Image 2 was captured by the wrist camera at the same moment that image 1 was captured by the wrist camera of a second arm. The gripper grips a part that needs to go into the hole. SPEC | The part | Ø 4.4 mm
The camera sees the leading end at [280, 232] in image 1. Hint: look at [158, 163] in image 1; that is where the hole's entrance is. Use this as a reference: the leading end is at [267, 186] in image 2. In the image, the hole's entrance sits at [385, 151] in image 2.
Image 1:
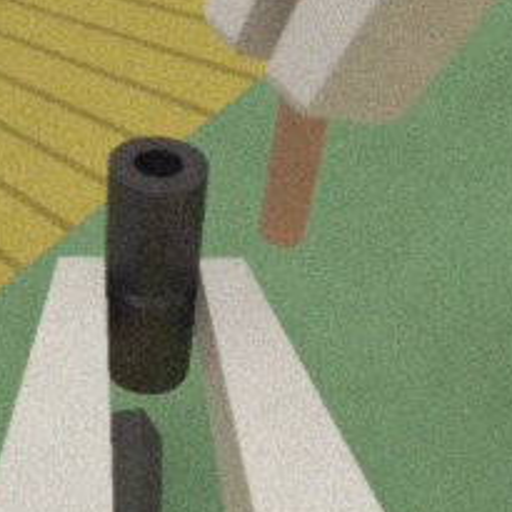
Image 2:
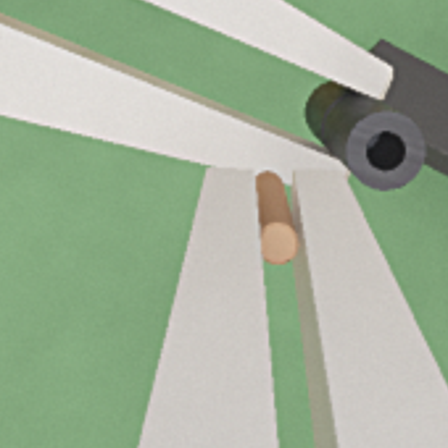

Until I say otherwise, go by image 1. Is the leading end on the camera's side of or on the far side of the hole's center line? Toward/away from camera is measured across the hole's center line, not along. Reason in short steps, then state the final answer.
Image 1: leading end at [280, 232], hole at [158, 163]
Image 2: leading end at [267, 186], hole at [385, 151]
Let g be the gap along the axis, d the offset away from image 1's camera, and s the offset to the right in image 1
s ≈ 13.3 mm
In image 1 it looks -5.9 mm out along the axis: 0.83 g + 0.56 d - 0.04 s = -5.9
In image 2 it looks -9.4 mm out along the axis: 0.34 g + 0.94 d + 0.07 s = -9.4
Solving: g = 1.3 mm, d = -11.4 mm
Answer: camera's side

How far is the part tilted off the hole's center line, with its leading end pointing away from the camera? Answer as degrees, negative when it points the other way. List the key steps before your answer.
Leading end at [280, 232]
10 mm back along its center line: [294, 156]
If it were straight, that would be at [293, 147]
The difference has a component of 8.2 px towards the camera
At about 5.91 px/mm, that's 8.2 / 5.91 = 1.4 mm
Its back end leans asin(1.4 / 10) = 8° that way, so its leading end points away from the camera
Answer: 8
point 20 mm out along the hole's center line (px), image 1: [168, 0]
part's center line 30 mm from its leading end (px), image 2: [276, 239]
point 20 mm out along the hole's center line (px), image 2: [432, 188]
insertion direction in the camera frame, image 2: [-0.05, -0.04, 1.00]
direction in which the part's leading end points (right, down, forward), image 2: [0.07, 0.03, 1.00]
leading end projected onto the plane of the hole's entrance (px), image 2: [266, 183]
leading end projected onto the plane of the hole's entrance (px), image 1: [278, 244]

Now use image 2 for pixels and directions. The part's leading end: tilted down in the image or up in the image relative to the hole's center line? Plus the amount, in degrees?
down, 4 degrees

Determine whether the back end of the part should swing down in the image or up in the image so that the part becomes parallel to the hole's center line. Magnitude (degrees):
down, 4 degrees

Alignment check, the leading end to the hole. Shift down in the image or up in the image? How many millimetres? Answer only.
up, 4.4 mm

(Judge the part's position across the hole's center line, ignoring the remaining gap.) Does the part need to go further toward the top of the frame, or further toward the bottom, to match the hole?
Further toward the top
